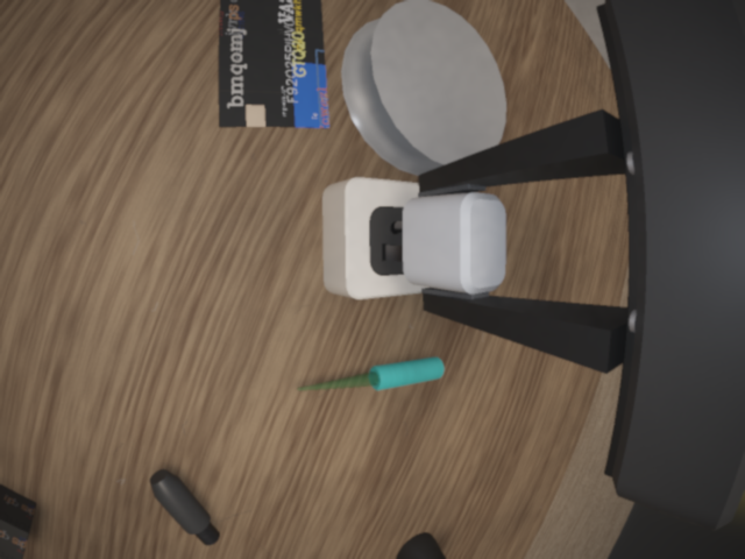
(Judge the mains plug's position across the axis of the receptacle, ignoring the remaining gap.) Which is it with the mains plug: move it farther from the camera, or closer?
Move it farther from the camera, 5.3 mm.
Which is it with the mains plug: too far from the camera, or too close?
Too close to the camera, 5.3 mm.
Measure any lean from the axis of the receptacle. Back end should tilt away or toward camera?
toward
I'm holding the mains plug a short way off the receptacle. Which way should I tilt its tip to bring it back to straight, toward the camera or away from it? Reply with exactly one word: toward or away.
away
